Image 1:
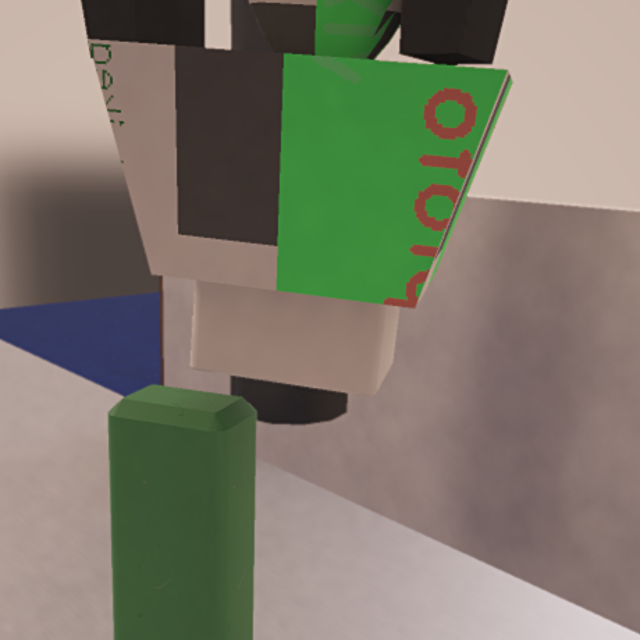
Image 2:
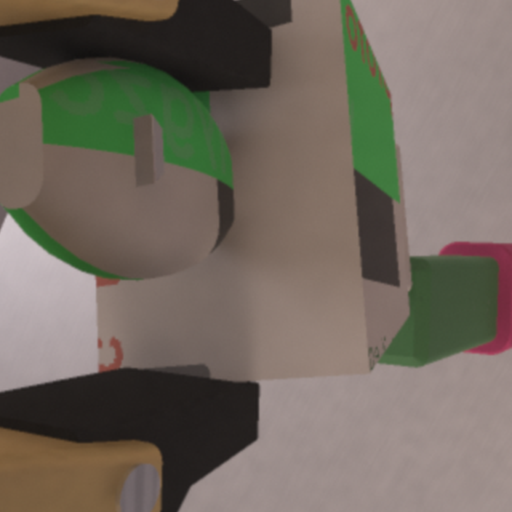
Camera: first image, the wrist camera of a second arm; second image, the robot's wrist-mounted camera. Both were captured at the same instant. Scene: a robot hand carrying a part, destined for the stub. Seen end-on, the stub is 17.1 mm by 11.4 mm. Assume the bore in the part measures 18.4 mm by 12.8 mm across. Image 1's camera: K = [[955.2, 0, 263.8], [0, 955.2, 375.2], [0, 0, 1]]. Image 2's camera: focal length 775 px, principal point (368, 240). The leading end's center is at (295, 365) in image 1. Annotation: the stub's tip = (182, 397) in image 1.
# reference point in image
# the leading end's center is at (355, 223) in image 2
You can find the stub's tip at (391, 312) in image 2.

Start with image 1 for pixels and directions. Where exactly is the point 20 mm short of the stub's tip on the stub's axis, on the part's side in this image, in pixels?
(181, 240)

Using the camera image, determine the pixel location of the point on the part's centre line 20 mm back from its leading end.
(309, 204)

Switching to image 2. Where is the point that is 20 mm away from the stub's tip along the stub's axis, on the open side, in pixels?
(330, 322)

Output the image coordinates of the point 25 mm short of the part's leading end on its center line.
(266, 202)

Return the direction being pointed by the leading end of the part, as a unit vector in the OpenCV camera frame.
[0.43, 0.08, 0.90]

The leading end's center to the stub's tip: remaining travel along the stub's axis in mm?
4.8 mm

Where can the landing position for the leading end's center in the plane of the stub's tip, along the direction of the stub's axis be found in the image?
(369, 224)

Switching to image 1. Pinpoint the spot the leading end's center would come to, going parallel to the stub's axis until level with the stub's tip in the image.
(294, 402)

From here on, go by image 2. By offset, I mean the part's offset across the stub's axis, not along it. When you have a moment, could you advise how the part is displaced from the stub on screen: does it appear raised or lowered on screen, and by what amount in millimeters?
Raised, 13.9 mm

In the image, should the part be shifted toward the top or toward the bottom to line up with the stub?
Toward the bottom

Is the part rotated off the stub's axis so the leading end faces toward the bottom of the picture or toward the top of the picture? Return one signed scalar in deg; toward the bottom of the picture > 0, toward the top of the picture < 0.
4

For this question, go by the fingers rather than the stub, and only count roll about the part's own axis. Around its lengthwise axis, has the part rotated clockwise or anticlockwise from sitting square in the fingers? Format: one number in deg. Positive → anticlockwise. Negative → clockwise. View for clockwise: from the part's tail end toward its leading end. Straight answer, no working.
9

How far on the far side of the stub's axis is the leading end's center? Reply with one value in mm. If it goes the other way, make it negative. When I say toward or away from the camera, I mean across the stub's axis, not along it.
3.2

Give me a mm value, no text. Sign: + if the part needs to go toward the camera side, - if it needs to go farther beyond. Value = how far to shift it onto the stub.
3.2

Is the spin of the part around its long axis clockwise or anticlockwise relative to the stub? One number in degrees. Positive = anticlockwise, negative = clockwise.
9

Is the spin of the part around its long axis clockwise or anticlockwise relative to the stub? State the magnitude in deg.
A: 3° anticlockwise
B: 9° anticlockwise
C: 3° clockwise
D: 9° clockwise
B

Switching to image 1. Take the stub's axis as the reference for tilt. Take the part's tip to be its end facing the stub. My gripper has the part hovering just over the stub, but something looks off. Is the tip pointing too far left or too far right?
Too far left.

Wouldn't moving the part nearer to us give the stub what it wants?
No

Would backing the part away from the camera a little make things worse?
No
